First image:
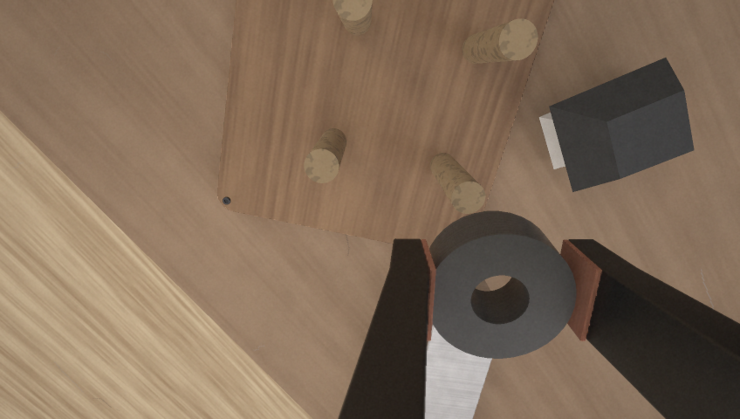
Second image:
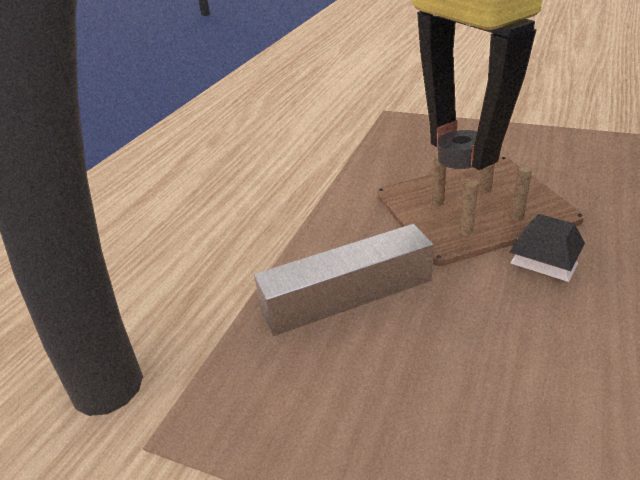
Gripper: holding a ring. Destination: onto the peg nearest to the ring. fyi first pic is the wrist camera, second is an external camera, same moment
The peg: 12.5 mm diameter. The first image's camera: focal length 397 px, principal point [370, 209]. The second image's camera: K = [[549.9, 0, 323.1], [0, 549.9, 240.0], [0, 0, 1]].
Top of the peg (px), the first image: [468, 197]
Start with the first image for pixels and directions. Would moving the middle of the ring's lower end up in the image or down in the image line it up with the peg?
Up
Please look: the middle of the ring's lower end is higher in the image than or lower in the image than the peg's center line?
Lower
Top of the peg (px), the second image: [471, 182]
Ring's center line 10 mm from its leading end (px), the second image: [461, 147]
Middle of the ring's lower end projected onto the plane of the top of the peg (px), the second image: [459, 188]
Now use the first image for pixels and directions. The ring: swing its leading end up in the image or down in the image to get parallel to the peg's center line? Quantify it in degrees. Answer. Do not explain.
2 deg down
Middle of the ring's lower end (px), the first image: [488, 269]
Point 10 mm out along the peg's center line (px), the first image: [475, 206]
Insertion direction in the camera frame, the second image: [0.08, 0.79, 0.60]
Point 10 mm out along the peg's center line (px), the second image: [472, 172]
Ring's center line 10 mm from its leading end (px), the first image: [494, 286]
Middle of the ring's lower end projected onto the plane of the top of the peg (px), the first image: [466, 233]
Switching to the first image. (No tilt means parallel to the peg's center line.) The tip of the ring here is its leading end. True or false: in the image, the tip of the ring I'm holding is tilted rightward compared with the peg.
True
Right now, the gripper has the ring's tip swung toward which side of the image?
Right
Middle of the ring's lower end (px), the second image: [462, 158]
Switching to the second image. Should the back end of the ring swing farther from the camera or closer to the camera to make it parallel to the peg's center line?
Closer
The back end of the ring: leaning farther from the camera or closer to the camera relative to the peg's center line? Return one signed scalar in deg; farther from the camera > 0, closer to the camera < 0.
2
